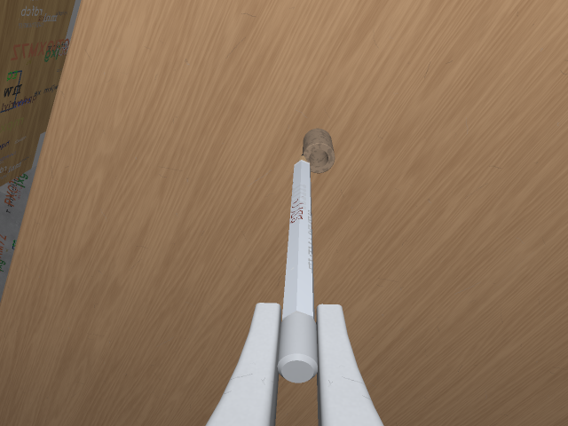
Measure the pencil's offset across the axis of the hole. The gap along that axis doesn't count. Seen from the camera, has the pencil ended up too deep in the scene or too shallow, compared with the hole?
Too shallow
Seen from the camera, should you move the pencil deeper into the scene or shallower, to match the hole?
Deeper
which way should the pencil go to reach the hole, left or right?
right
